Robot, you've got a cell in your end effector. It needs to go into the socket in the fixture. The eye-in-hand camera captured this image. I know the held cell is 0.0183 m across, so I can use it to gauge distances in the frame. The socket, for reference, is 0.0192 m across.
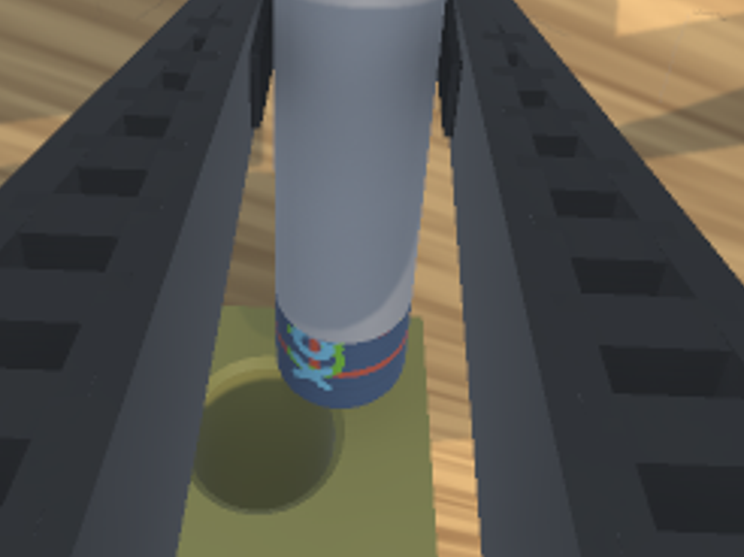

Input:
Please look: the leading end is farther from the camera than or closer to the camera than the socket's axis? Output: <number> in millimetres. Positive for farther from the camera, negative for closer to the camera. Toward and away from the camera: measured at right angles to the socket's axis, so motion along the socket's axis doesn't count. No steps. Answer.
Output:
+10.9
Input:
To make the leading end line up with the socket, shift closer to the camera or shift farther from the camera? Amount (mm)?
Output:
closer, 10.9 mm
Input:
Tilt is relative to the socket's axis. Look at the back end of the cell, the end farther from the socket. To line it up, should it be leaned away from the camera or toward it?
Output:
Toward it
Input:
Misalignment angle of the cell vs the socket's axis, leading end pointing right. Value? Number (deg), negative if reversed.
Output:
+3
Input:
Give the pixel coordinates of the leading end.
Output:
(341, 350)
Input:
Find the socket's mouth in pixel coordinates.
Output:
(263, 429)
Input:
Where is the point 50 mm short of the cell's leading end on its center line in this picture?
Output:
(356, 57)
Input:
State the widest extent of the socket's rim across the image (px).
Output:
149 px
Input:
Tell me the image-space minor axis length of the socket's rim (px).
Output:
139 px
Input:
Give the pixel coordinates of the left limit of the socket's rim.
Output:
(190, 424)
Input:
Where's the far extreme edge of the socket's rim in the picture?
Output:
(271, 363)
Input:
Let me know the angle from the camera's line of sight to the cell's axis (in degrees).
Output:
37°
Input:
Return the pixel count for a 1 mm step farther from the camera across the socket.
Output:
7.4
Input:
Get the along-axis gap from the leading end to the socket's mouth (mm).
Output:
2.2 mm
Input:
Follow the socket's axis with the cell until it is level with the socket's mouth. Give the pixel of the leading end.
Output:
(339, 360)
